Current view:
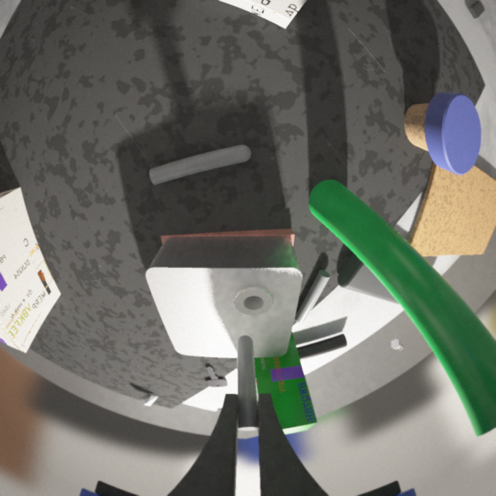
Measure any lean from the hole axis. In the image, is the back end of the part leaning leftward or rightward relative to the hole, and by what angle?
Rightward, 2.3°
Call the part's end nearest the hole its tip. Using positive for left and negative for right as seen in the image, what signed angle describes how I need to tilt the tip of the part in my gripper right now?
-2.3°
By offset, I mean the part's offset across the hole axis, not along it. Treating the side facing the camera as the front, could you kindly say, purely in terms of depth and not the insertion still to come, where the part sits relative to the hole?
Behind it
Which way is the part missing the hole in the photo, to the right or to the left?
It's missing it to the left.
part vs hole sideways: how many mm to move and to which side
4.6 mm, right
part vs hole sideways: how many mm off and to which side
4.6 mm, left
